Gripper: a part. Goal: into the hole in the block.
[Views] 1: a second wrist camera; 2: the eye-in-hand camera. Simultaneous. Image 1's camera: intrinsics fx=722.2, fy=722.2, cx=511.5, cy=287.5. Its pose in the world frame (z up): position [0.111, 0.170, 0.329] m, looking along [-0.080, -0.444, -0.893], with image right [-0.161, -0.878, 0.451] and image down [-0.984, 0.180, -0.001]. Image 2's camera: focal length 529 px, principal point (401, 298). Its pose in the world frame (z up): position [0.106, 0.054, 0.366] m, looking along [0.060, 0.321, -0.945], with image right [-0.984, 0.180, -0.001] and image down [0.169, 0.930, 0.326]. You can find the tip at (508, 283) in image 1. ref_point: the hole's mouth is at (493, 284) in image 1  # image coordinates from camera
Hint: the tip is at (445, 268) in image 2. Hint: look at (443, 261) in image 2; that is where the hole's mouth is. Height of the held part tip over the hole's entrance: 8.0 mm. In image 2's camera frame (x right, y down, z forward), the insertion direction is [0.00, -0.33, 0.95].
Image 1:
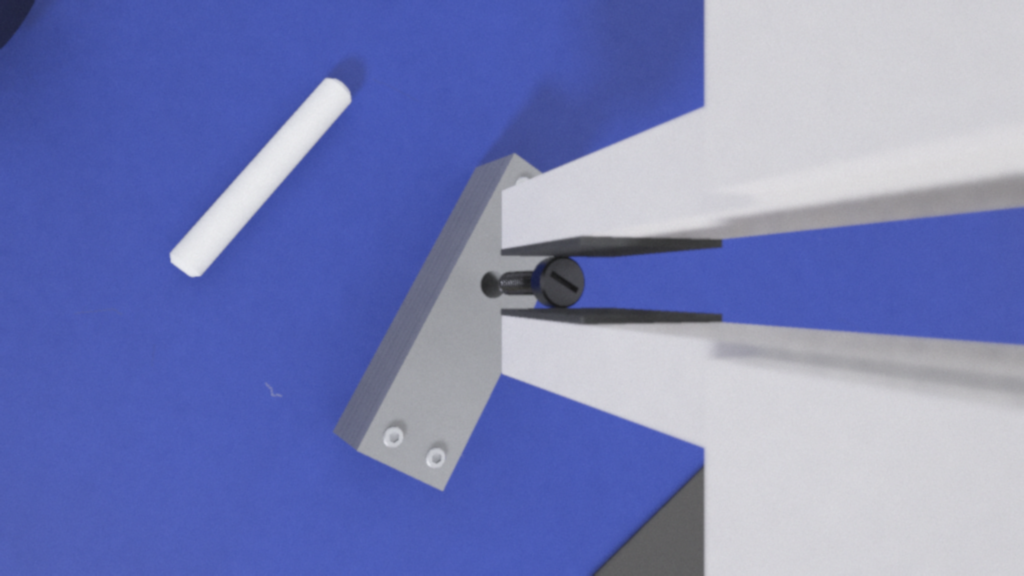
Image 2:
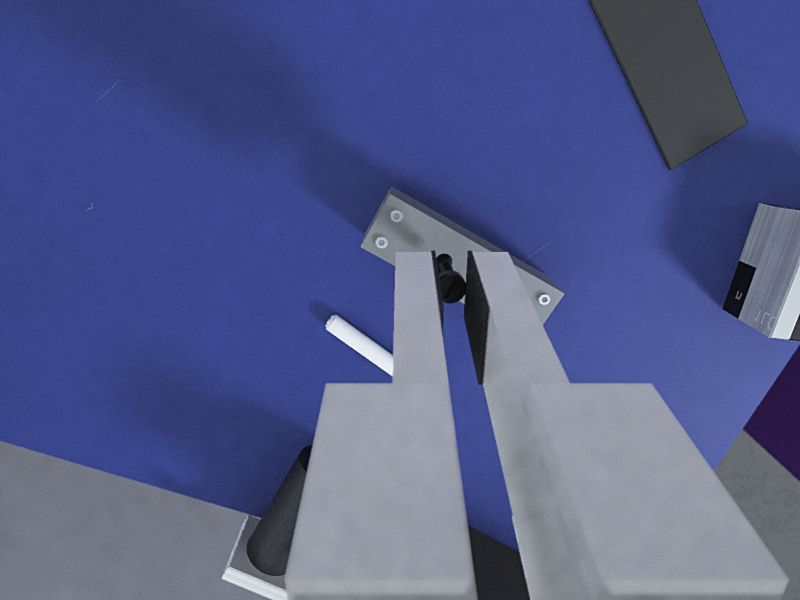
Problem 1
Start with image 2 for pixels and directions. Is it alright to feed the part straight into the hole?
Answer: Yes. It's lined up and straight, so slide it straight in.
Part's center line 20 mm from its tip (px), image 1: (557, 282)
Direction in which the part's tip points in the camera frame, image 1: [-0.46, 0.01, 0.89]
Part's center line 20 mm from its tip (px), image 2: (449, 286)
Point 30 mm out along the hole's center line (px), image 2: (451, 288)
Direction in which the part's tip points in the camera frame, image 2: [0.01, -0.32, 0.95]
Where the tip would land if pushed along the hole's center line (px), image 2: (443, 262)
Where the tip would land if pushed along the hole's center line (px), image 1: (492, 283)
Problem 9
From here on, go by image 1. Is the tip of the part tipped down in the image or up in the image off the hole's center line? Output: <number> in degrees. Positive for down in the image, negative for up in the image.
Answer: 0
